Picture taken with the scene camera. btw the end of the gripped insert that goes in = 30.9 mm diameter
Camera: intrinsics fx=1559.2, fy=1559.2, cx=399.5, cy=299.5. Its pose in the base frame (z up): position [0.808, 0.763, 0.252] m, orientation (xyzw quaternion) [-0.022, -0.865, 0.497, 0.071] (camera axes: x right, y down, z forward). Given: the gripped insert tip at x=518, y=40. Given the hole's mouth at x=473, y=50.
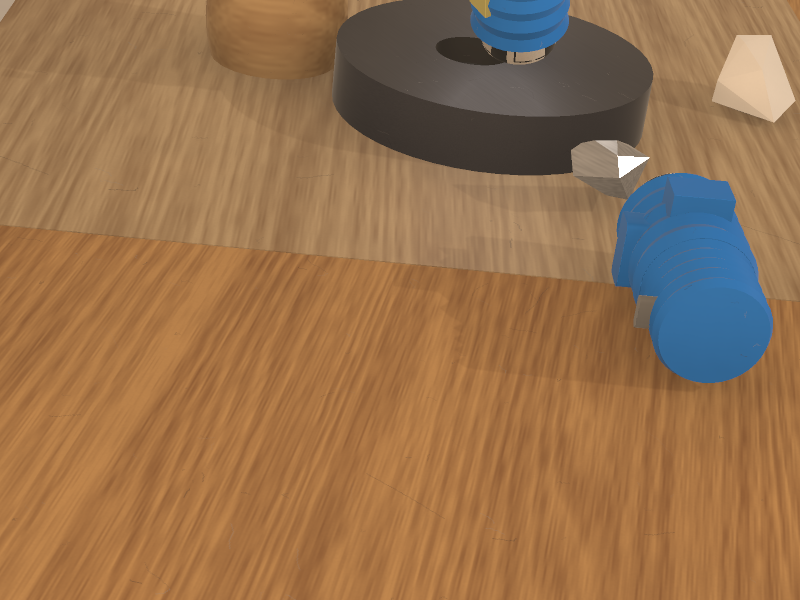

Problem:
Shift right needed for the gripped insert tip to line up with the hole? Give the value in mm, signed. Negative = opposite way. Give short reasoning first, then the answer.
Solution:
Lower end at x=518, y=40, hole at x=473, y=50
Gap along the axis ≈ 5.6 mm
Pushed straight in, it lands at x=516, y=53
Its miss has a component of 43.4 px right
Scale that way ≈ 2.42 px/mm
Offset = 43.4 / 2.42 = 17.9 mm
So: -17.9

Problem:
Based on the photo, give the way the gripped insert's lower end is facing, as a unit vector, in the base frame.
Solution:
[-0.16, -0.33, -0.93]

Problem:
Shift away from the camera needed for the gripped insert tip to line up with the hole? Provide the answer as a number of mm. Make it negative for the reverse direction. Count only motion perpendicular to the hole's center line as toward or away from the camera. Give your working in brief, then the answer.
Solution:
Lower end at x=518, y=40, hole at x=473, y=50
Gap along the axis ≈ 5.6 mm
Pushed straight in, it lands at x=516, y=53
Its miss has a component of 3.2 px farther from the camera
Scale that way ≈ 0.85 px/mm
Offset = 3.2 / 0.85 = 3.8 mm
So: -3.8

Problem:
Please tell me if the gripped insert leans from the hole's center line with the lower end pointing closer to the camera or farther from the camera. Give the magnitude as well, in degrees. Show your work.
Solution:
If it were straight, the gripped insert would be seen about 70° from end-on
It's seen about 49° from end-on
Its tail end leans 70 - 49 = 21° closer to the camera, so its lower end points farther from the camera
So: 21° farther

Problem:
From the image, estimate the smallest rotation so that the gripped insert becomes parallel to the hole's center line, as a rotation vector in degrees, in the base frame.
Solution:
[20, -10, 0]
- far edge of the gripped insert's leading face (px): x=520, y=17
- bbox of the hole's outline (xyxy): [435, 37, 511, 65]
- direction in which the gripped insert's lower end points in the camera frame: [0.03, 0.64, 0.77]
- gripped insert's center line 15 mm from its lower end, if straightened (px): x=523, y=5
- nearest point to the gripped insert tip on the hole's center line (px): x=475, y=38
